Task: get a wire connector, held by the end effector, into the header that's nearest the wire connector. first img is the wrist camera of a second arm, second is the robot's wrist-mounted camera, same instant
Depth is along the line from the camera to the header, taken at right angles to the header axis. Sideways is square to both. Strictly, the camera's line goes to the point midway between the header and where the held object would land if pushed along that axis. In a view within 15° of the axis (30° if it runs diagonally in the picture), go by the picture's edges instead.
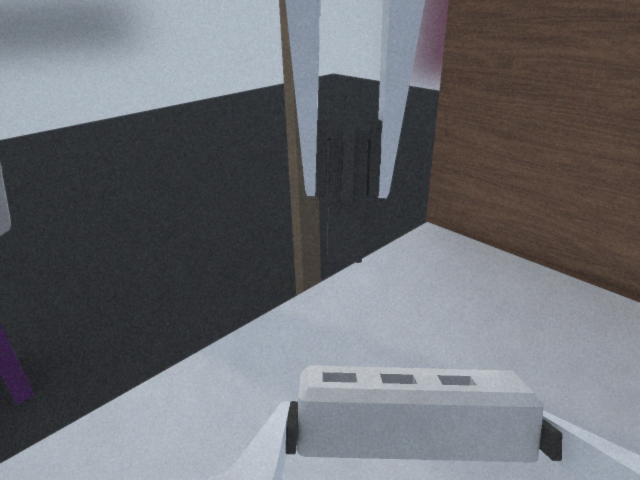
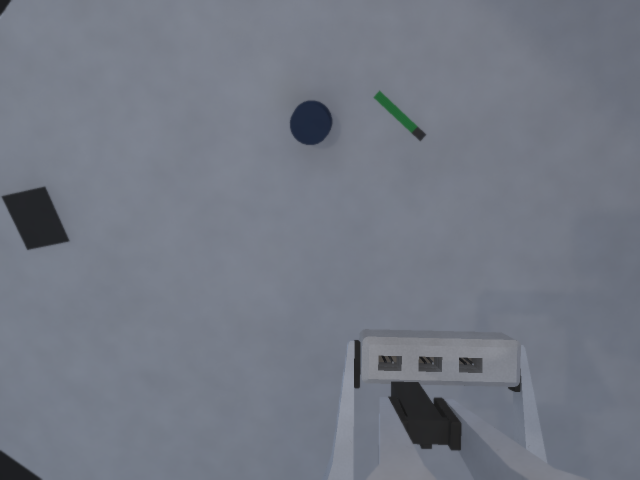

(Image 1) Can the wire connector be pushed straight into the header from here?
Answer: Yes. It's lined up and straight, so slide it straight in.
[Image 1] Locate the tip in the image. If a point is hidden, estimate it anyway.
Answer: (343,260)
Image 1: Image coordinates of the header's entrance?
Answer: (339,377)
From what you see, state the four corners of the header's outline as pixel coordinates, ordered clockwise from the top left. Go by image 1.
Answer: (322,372), (355,373), (357,382), (322,381)
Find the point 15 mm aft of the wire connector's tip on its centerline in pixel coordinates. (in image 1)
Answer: (346,196)
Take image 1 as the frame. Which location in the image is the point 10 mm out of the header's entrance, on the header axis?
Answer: (341,338)
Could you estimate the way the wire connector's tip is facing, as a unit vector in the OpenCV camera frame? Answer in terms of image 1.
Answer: [-0.03, 0.99, 0.15]
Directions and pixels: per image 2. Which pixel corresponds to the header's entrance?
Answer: (390,363)
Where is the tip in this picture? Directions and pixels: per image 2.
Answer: (404,390)
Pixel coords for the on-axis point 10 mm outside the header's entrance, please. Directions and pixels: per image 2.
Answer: (394,371)
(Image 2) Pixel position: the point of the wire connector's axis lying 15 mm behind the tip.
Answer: (414,408)
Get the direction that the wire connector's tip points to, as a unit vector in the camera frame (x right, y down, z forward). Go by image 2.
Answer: [0.00, -0.01, 1.00]
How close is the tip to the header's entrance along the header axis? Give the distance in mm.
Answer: 29 mm
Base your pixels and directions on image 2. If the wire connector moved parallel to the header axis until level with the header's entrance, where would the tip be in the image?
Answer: (390,363)
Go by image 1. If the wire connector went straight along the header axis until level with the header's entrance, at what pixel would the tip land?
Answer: (339,377)
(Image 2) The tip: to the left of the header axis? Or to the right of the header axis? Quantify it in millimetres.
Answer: 0 mm
